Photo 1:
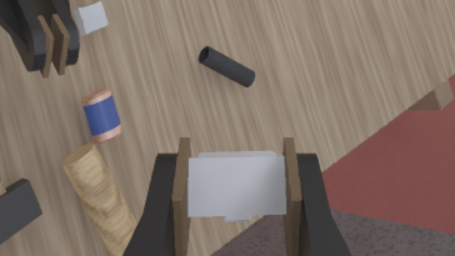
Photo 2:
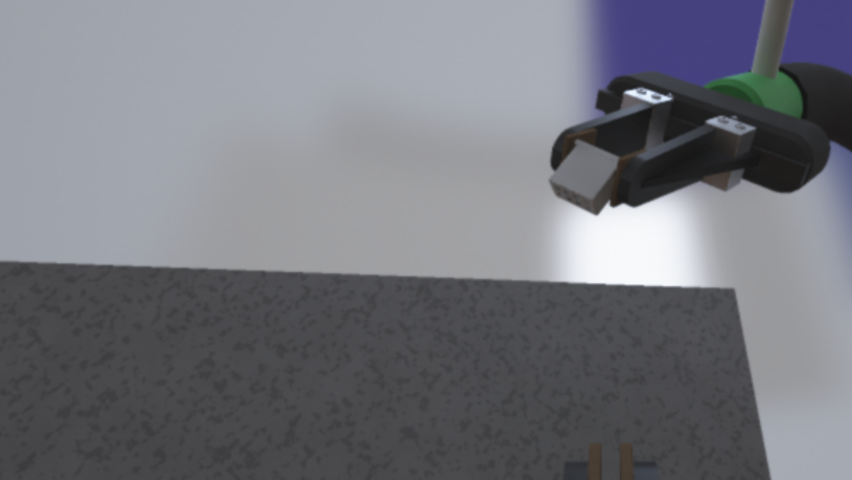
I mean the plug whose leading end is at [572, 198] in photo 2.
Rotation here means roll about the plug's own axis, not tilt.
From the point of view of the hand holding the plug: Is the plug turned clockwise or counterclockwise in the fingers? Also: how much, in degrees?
1° counterclockwise
